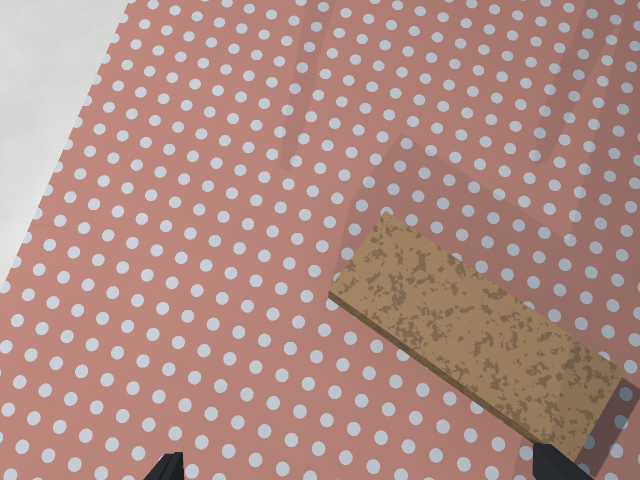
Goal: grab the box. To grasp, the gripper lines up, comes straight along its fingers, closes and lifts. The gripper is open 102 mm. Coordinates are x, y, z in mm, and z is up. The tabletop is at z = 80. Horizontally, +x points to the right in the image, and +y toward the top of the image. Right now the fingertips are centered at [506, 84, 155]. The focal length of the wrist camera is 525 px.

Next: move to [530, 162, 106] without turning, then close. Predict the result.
It slips out as the fingers close.

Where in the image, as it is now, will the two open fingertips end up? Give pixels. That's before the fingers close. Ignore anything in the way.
[282, 242] and [527, 236]
